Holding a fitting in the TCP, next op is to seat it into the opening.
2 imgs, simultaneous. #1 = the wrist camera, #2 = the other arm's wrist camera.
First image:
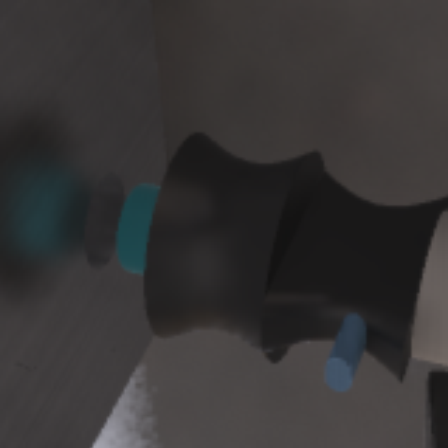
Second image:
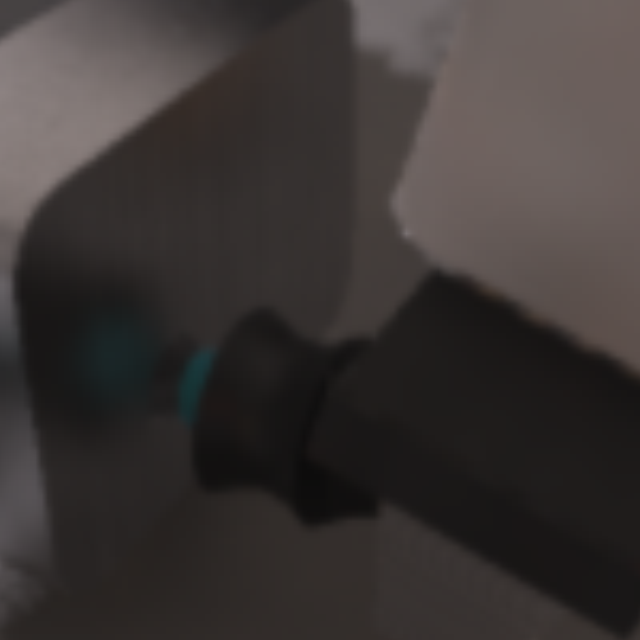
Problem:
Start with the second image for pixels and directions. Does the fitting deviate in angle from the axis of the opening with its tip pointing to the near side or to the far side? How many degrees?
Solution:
0°
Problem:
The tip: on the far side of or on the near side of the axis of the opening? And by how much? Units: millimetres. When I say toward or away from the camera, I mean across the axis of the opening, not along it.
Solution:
0.0 mm
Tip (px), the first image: (134, 227)
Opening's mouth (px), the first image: (105, 221)
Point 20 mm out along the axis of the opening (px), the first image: (293, 258)
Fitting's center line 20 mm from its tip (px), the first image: (325, 264)
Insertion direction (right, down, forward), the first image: [-0.94, -0.22, 0.28]
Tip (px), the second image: (198, 387)
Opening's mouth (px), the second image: (174, 379)
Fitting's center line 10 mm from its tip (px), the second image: (280, 413)
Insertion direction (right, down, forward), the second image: [-0.89, -0.29, 0.36]
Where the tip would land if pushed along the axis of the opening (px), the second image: (174, 379)
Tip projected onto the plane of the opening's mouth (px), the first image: (105, 221)
